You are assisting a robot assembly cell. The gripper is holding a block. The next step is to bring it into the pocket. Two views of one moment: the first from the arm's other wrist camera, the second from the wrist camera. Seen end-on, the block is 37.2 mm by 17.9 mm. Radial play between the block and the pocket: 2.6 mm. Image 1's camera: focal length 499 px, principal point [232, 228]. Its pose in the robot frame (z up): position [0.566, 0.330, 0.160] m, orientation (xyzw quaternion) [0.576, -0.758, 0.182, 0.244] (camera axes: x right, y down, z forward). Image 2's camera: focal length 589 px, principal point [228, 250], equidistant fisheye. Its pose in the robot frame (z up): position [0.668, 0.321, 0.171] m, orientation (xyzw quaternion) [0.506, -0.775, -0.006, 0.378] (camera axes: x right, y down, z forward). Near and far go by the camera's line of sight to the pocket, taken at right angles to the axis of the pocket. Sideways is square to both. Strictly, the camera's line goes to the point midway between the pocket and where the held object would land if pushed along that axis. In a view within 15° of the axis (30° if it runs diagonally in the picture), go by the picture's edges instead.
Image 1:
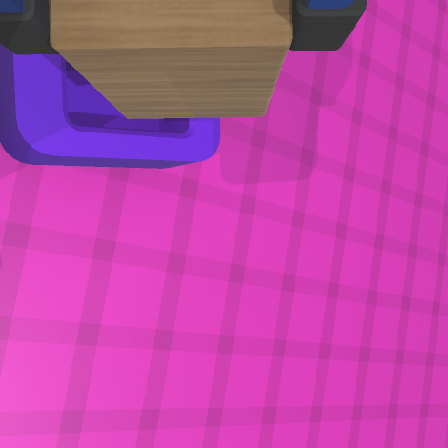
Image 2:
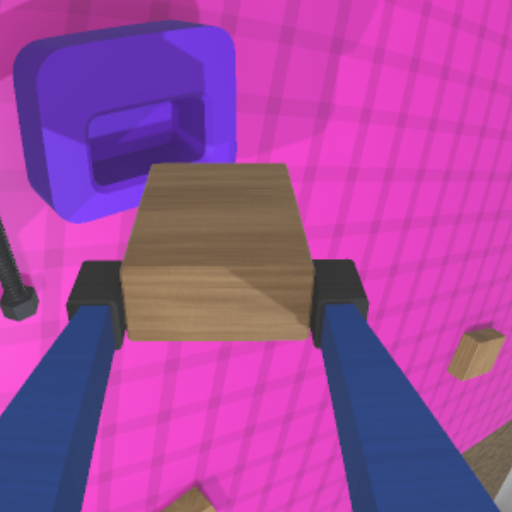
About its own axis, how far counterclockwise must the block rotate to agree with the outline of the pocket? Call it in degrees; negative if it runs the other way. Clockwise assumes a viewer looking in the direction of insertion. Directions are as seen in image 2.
1

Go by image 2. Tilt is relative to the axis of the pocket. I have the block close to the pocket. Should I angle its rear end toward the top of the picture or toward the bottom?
Top

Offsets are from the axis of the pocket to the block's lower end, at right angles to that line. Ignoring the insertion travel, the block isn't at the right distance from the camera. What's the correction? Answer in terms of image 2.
Bring it closer to the camera.

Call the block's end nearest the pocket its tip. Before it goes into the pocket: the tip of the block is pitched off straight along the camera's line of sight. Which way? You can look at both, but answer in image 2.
Away from the lens
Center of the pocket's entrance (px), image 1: [134, 93]
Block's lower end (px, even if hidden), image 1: [194, 84]
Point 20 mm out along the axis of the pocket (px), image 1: [163, 78]
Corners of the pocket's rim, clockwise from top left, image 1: [67, 46], [190, 66], [192, 133], [70, 124]
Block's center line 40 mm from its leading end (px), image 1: [179, 26]
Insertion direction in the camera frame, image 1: [-0.58, -0.01, 0.81]
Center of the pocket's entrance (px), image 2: [153, 141]
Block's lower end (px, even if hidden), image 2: [219, 192]
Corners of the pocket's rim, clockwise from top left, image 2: [89, 120], [207, 95], [209, 159], [97, 190]
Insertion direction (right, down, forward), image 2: [-0.58, -0.39, 0.71]
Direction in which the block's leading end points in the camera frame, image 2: [-0.01, -0.49, 0.87]
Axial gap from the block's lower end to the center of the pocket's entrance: 37 mm
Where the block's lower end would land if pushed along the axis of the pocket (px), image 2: [155, 156]
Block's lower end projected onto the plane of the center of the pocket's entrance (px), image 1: [135, 110]
